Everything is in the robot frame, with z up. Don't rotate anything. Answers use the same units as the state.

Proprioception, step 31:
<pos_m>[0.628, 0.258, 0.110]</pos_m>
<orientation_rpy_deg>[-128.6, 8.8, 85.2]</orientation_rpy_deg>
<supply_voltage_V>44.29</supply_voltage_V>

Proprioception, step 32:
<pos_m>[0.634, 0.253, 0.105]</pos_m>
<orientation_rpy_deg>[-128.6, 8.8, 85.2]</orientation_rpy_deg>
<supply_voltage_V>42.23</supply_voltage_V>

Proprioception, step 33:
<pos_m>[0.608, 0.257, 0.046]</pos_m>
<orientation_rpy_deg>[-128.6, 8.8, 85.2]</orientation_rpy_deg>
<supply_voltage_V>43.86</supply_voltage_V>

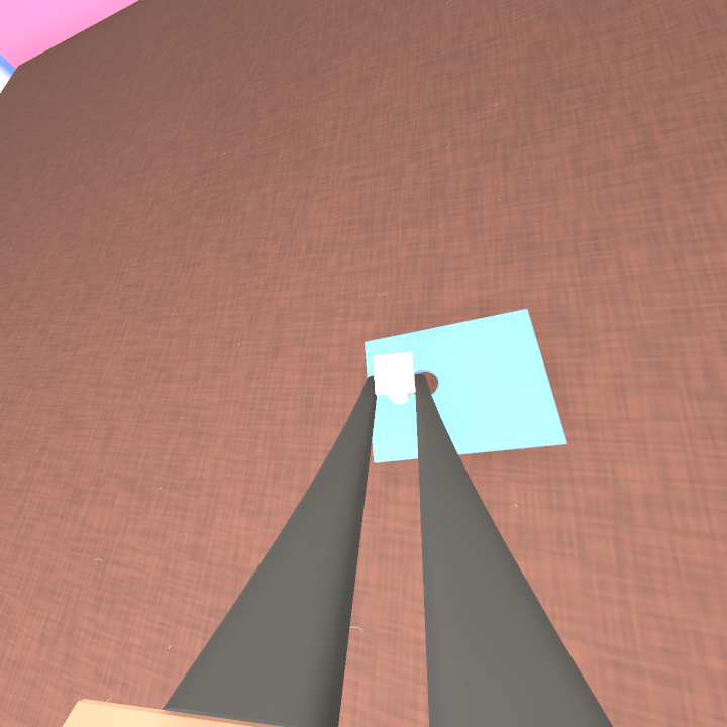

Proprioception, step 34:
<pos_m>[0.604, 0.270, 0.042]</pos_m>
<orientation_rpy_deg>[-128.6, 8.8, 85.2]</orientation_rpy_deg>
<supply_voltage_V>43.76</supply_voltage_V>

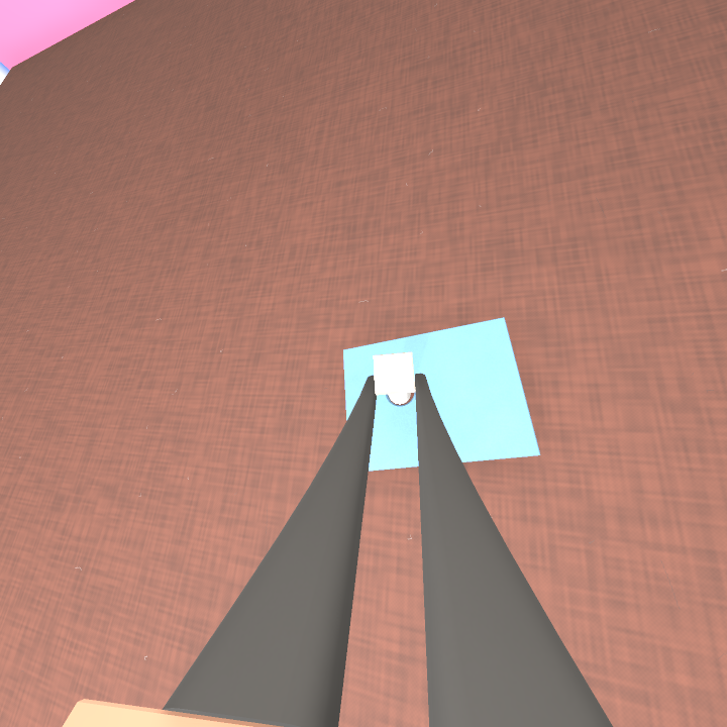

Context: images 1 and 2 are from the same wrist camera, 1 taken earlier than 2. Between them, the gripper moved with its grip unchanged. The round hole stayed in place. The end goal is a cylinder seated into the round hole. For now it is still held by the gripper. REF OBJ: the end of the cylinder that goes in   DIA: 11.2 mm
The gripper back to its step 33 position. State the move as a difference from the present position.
[0.004, -0.013, 0.004]
